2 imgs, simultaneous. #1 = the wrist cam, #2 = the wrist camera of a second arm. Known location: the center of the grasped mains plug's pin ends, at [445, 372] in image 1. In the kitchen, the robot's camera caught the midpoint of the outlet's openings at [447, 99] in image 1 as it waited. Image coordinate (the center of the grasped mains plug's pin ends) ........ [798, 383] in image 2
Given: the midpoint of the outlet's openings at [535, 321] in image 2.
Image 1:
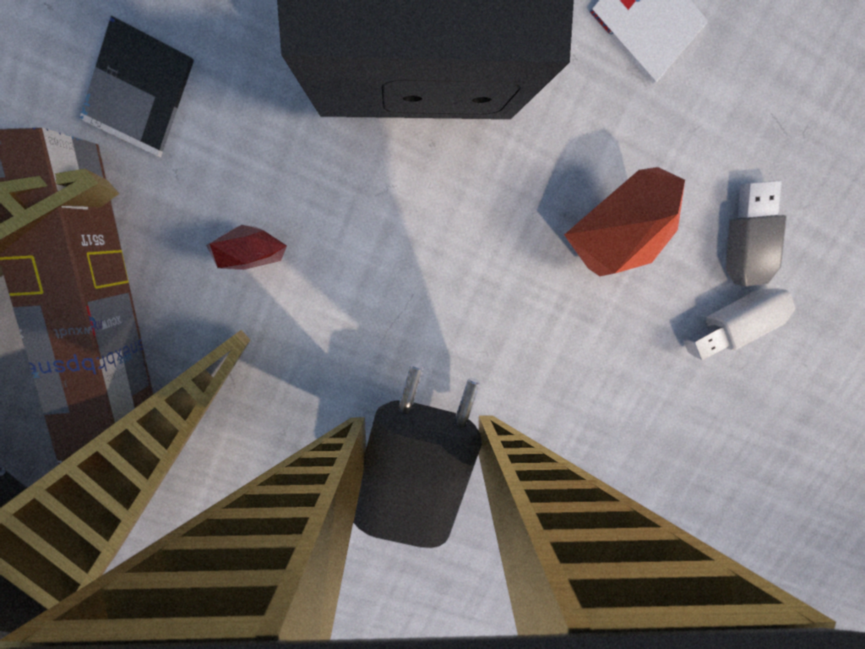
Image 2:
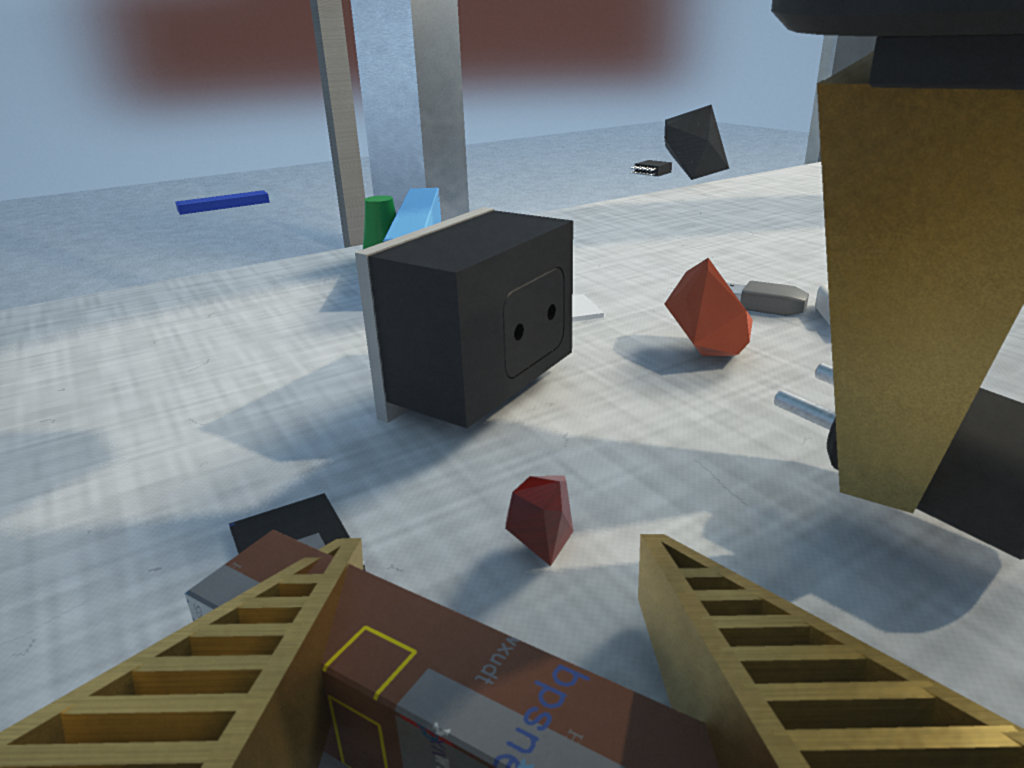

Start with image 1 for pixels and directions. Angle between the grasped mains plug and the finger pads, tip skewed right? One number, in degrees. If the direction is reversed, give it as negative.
16
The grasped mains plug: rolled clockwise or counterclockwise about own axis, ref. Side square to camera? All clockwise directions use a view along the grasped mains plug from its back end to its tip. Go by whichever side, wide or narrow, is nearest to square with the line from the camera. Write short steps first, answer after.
Across its tip, its midline runs from [410, 363] to [480, 381]
Square to the camera, that would run from [411, 361] to [480, 383]
So it's rolled about 9° clockwise
So: clockwise
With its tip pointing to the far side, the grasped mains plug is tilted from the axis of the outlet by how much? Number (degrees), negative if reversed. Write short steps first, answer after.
If it were straight, the grasped mains plug would be seen about 109° from end-on
It's seen about 111° from end-on
Its back end leans 111 - 109 = 2° to the far side, so its tip points to the near side
So: -2
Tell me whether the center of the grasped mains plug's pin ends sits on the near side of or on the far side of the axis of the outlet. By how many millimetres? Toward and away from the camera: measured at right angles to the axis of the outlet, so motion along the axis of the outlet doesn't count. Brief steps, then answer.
Image 1: tip at [445, 372], outlet at [447, 99]
Image 2: tip at [798, 383], outlet at [535, 321]
Let g be the gap along the axis, d the offset away from image 1's camera, and s the offset to the right in image 1
s ≈ -0.1 mm
In image 1 it looks 76.2 mm out along the axis: 0.96 g + 0.27 d = 76.2
In image 2 it looks 0.9 mm across the axis (down is positive): 0.84 d - 0.54 s = 0.9
Solving: g = 79.1 mm, d = 1.0 mm
So: 1.0 mm to the far side
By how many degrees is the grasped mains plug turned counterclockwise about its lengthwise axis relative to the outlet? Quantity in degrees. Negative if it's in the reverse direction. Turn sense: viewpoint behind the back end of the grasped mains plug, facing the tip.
4
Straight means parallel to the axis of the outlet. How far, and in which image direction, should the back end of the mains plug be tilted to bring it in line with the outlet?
16° to the right
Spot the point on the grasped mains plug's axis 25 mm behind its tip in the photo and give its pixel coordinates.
[425, 439]
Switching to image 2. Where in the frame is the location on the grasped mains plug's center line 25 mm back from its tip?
[897, 424]
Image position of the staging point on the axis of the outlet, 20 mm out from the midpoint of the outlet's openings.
[592, 334]
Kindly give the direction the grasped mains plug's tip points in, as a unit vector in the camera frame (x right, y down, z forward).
[-0.65, -0.39, 0.66]
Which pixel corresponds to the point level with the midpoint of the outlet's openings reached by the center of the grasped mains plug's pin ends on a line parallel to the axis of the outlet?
[535, 324]
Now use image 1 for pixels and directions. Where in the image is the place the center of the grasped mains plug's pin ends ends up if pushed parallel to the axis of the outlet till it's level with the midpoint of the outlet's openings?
[446, 100]
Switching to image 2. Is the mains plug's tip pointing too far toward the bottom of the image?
No
